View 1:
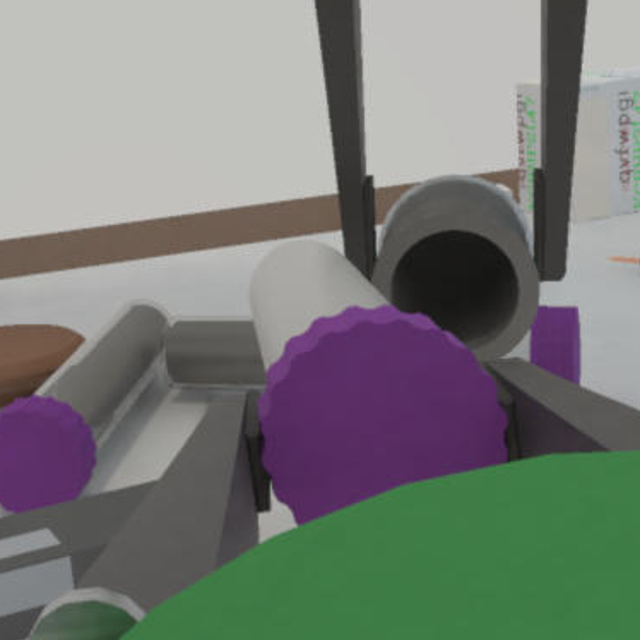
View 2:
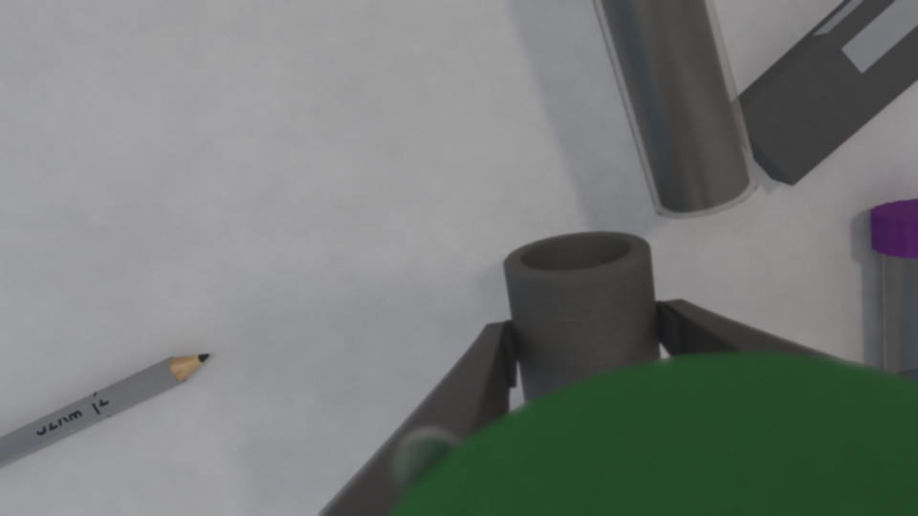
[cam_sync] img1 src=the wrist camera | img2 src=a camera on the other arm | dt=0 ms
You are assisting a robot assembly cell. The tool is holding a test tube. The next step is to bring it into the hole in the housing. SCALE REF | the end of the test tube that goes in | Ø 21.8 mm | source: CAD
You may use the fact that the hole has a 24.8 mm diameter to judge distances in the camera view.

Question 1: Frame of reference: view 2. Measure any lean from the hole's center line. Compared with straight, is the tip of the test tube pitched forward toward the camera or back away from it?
The tip is pitched back away from the camera.

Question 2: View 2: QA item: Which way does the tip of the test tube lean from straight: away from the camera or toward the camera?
The tip leans 4° away from the camera.

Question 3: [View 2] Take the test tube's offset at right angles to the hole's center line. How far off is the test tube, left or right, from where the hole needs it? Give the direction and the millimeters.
28.7 mm right

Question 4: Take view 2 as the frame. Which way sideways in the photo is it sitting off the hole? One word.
right

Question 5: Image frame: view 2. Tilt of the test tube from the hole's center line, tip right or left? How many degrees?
right, 10 degrees

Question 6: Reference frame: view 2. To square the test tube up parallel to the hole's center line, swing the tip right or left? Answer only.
left
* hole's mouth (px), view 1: (454, 291)
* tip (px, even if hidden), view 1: (303, 294)
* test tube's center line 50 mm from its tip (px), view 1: (328, 339)
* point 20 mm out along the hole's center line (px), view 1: (453, 312)
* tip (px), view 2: (706, 199)
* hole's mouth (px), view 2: (575, 252)
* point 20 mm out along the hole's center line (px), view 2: (564, 164)
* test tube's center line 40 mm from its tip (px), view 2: (655, 14)
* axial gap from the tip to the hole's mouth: 8.1 mm
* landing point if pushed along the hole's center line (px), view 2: (708, 235)
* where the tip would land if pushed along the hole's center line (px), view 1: (308, 286)
